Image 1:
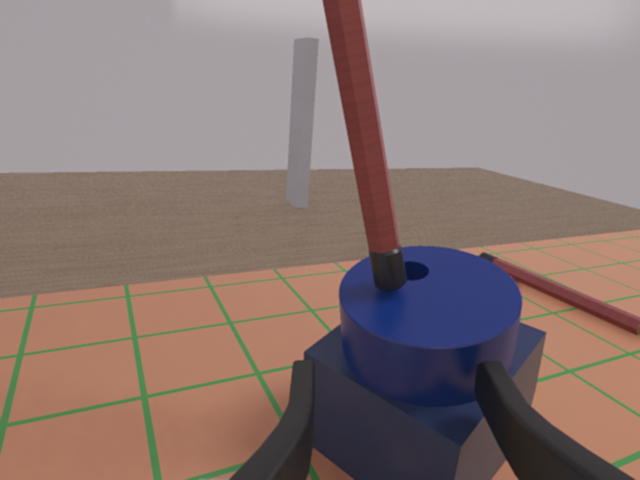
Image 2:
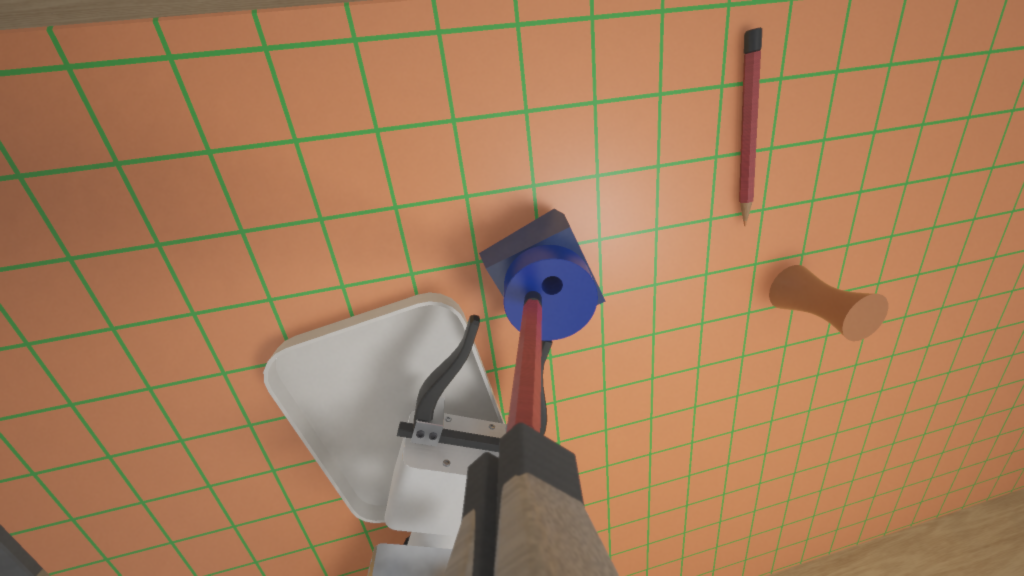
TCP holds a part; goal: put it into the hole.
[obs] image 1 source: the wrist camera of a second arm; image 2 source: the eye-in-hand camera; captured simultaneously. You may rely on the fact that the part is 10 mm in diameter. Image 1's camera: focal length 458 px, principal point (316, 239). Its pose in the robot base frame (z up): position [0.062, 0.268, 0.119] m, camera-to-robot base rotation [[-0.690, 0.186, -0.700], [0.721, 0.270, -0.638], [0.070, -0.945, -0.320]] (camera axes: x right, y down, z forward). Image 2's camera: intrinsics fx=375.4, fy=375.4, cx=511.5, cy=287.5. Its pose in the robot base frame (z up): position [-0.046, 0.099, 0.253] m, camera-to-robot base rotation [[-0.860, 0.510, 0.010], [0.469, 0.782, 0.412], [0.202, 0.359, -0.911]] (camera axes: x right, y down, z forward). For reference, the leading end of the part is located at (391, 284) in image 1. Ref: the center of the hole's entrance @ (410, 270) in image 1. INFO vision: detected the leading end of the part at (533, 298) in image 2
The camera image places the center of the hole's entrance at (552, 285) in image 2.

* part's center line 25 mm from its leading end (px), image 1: (378, 209)
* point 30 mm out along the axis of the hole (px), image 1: (411, 185)
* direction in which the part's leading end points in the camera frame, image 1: [0.21, 0.91, 0.36]
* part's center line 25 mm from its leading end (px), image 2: (531, 316)
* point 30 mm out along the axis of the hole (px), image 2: (558, 313)
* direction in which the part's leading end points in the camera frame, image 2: [0.08, -0.33, 0.94]
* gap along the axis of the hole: 2 mm
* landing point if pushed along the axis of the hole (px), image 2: (533, 296)
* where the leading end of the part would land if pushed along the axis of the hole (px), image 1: (391, 289)

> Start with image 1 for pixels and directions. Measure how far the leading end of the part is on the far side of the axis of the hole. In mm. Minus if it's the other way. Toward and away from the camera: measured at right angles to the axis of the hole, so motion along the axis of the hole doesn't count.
-11

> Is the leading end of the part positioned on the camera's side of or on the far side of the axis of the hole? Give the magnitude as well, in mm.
11 mm to the camera's side

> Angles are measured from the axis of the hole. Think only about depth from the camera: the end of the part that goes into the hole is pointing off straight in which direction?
Toward the camera

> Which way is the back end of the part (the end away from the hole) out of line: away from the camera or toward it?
Away from the camera

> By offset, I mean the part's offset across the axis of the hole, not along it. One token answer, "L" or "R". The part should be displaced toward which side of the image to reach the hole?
R

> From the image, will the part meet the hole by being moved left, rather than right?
No

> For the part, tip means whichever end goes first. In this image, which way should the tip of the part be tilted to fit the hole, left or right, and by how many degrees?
Left, 8.3 degrees

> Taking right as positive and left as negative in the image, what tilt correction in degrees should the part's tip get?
-8.3°

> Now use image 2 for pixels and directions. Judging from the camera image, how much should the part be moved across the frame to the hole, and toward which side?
12 mm toward the right

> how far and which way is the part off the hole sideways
12 mm left
